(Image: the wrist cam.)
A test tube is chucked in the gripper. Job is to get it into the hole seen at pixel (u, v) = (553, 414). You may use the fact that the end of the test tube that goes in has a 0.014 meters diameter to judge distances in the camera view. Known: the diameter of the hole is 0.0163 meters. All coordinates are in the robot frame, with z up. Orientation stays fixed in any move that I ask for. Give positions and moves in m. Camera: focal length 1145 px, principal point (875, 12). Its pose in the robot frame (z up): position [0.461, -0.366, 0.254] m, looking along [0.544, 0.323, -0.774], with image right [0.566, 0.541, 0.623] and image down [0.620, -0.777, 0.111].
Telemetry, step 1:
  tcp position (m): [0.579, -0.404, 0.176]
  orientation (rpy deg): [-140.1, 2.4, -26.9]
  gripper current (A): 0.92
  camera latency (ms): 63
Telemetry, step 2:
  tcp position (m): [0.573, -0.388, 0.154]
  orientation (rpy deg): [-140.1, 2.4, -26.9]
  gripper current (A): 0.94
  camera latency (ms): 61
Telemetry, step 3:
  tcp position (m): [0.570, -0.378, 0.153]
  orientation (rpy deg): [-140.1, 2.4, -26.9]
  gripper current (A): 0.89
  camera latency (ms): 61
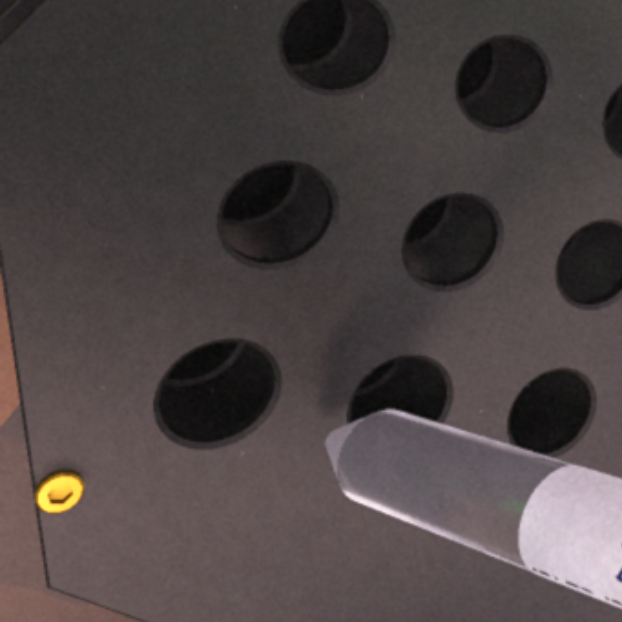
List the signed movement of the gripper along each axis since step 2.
[-0.003, 0.010, -0.001]
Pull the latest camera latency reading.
61 ms
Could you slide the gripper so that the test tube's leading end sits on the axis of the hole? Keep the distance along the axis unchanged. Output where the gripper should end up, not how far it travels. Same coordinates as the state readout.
[0.606, -0.359, 0.153]
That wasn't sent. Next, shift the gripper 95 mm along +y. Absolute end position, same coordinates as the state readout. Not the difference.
[0.570, -0.283, 0.153]
